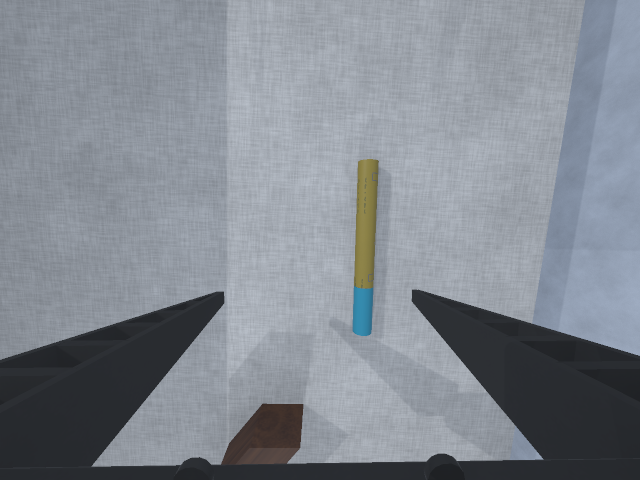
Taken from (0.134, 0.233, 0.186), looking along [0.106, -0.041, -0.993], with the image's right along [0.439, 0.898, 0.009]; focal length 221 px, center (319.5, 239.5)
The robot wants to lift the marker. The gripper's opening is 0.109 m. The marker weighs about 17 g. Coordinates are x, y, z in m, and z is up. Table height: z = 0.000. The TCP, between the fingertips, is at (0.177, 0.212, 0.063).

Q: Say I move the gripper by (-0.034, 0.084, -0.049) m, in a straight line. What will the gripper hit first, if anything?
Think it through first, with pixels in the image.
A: Path of the gripper's tip: (318, 296) to (397, 188)
Height above the table: 0.063 m to 0.013 m
Nothing is in the way.
Answer: Nothing

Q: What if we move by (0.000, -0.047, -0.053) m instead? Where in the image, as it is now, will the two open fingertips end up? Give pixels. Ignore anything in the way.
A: (201, 297) and (333, 296)

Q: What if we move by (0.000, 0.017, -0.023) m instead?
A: (260, 274) and (420, 272)

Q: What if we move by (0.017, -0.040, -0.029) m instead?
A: (203, 325) and (353, 324)

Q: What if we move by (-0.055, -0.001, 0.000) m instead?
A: (174, 211) and (371, 210)

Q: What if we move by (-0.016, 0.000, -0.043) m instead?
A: (237, 258) and (380, 257)

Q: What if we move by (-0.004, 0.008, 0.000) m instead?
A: (233, 285) and (422, 284)

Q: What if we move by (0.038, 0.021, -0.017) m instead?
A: (289, 323) and (451, 321)
